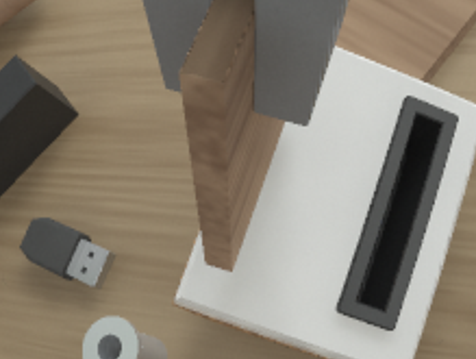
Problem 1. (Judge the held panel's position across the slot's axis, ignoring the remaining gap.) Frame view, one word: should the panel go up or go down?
down

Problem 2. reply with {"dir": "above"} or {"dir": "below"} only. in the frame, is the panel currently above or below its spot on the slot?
{"dir": "above"}

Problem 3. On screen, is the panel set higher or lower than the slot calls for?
higher

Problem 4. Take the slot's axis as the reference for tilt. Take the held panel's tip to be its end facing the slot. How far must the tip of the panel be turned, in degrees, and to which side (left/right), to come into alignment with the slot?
5 degrees, left

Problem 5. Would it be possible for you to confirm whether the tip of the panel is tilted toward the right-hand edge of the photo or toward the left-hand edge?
It is tilted toward the right-hand edge.

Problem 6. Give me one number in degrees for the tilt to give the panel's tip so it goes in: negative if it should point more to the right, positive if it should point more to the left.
+5°

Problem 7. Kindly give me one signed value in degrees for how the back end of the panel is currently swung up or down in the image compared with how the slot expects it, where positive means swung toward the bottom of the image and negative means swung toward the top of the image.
-16°

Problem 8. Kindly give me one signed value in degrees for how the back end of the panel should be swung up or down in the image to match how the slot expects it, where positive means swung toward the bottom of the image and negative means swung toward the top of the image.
+16°

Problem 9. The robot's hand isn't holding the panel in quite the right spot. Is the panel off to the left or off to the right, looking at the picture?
It's off to the left.

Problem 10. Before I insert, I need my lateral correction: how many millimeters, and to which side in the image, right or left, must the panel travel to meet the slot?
34 mm, right
